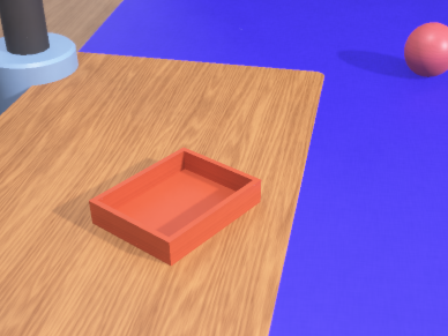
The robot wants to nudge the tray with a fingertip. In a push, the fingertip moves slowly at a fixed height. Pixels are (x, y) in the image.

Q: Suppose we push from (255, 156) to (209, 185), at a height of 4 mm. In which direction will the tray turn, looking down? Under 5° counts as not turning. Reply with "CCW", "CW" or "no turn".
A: no turn

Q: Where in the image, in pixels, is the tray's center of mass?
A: (178, 205)

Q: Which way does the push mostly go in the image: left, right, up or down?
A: left
